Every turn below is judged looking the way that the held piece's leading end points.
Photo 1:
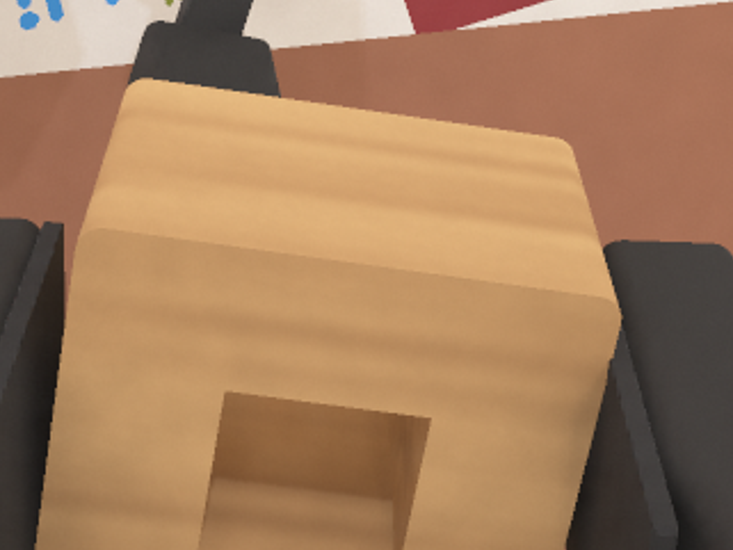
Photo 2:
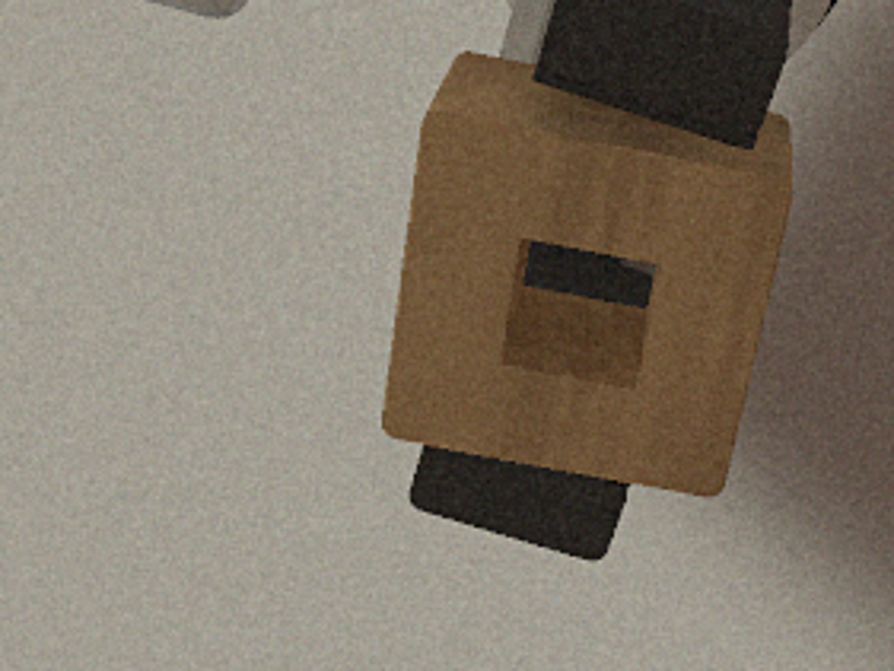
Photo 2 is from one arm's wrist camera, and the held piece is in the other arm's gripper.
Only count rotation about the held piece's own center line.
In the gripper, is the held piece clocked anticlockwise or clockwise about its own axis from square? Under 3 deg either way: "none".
Clockwise
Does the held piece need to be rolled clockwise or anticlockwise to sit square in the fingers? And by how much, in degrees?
Anticlockwise, 7.0 deg
